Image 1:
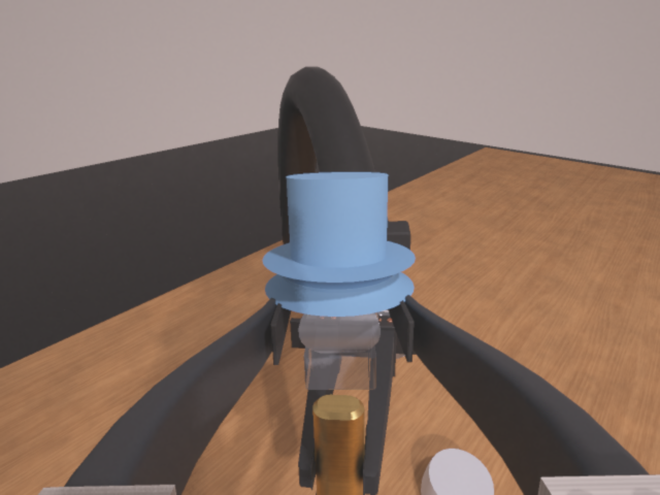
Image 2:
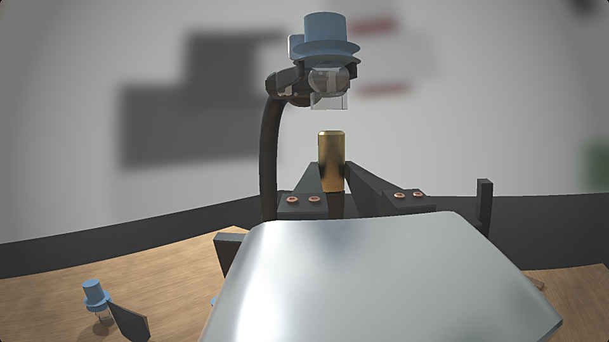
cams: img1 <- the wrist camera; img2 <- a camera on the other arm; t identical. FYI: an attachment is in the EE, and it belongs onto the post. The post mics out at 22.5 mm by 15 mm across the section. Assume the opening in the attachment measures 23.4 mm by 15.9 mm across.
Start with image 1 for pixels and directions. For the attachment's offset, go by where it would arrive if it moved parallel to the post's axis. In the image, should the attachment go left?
Yes
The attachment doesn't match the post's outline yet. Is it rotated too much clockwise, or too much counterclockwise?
It's rotated too much counterclockwise.
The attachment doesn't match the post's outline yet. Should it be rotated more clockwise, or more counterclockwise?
It should be rotated more clockwise.
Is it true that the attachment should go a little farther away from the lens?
Yes
